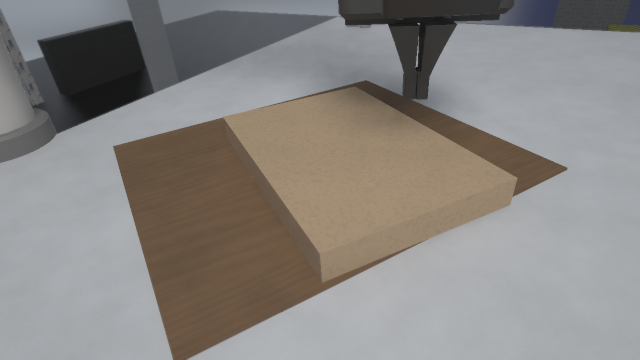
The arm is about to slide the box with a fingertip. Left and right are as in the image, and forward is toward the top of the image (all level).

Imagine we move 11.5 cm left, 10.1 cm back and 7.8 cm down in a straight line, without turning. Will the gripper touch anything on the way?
Yes.
